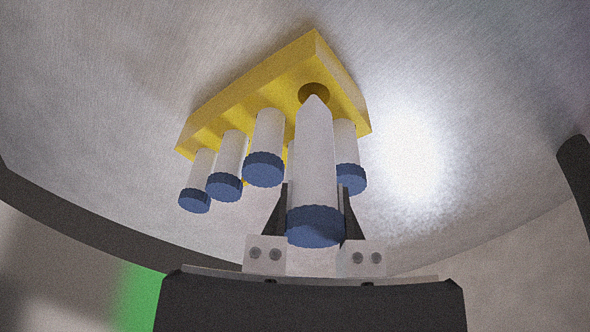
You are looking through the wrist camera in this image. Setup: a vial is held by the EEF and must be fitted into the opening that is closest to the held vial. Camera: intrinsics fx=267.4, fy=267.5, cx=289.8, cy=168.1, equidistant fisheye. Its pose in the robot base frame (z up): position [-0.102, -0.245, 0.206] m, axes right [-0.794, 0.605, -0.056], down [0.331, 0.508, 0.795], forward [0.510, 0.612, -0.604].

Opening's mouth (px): x=313, y=95
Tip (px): x=313, y=97
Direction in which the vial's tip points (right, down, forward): [0.05, -0.79, 0.61]
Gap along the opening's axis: 9.8 mm
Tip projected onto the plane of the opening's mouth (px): x=313, y=89

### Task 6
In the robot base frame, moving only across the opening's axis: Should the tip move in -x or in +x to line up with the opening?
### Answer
+x

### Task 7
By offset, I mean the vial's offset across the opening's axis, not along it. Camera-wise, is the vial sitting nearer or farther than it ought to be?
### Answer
nearer

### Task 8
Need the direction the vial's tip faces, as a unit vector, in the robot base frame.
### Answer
[0.00, 0.00, -1.00]

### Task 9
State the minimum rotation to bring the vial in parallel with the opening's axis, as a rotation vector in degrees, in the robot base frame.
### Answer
[0, 0, 0]
